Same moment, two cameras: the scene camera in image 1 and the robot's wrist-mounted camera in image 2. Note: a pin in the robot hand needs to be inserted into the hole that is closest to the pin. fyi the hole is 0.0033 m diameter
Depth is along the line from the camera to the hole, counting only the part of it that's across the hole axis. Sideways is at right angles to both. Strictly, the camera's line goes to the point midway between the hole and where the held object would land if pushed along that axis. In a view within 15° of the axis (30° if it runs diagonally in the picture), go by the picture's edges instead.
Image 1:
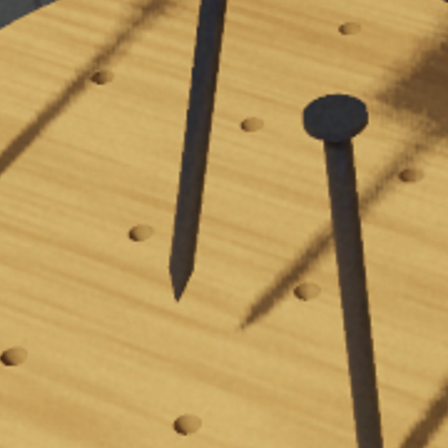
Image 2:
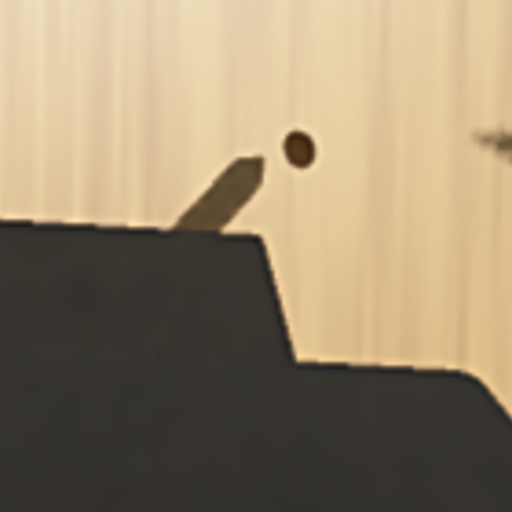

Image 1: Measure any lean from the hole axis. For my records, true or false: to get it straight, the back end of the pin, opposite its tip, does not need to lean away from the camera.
True

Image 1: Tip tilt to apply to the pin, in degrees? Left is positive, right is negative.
-14°

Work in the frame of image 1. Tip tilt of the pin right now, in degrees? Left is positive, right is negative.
+14°

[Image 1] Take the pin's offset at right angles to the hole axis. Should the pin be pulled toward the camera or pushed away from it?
pulled

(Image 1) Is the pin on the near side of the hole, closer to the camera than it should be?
No

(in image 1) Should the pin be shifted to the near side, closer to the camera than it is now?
Yes

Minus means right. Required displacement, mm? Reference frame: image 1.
1.2 mm

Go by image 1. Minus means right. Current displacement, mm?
-1.2 mm
